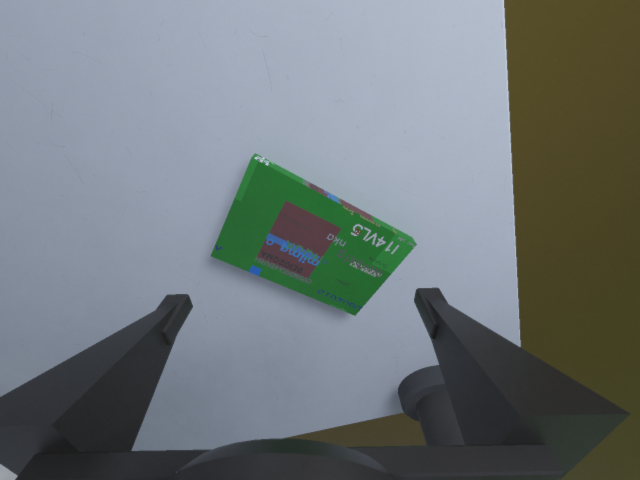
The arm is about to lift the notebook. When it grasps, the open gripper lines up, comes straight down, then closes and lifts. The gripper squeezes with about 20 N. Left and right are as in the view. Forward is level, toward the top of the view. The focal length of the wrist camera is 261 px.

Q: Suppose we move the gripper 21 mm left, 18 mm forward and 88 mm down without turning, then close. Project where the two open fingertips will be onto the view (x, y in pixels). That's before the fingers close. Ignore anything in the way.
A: [208, 194] and [350, 190]

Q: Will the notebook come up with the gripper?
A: No
